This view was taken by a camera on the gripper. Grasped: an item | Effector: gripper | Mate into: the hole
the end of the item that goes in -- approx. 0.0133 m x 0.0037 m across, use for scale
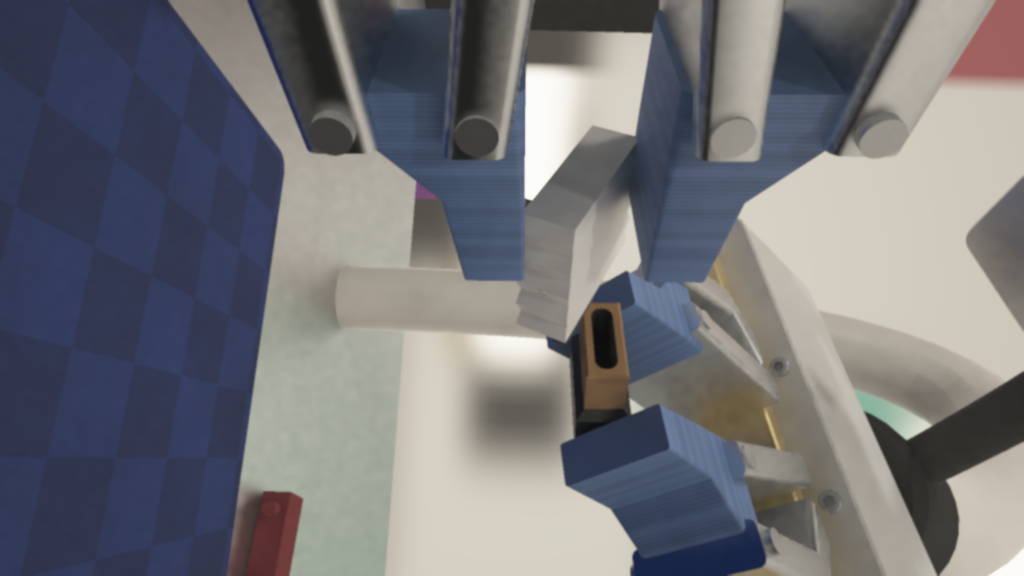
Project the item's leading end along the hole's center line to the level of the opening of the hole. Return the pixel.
(570, 338)

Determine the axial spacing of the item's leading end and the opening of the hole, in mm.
6

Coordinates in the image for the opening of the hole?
(604, 337)

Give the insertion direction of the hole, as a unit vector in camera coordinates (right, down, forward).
[0.04, 0.67, 0.74]

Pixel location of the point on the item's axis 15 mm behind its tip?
(577, 251)

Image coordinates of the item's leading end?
(571, 316)

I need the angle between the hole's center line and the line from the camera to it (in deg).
38

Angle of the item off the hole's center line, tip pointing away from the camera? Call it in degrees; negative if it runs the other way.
-3

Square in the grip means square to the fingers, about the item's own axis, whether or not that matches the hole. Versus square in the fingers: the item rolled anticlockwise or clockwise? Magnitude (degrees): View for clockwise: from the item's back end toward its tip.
26° clockwise

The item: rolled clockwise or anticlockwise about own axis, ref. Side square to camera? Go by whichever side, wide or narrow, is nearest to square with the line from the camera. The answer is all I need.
Clockwise

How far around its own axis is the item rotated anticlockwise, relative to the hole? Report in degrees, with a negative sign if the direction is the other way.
-26

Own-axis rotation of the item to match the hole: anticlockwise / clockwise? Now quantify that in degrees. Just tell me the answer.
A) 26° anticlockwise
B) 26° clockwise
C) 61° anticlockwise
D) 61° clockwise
A

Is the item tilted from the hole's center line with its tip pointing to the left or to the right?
Left

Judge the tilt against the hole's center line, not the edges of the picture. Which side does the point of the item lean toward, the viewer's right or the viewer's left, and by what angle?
The viewer's left, 2°

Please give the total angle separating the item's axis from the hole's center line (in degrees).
3
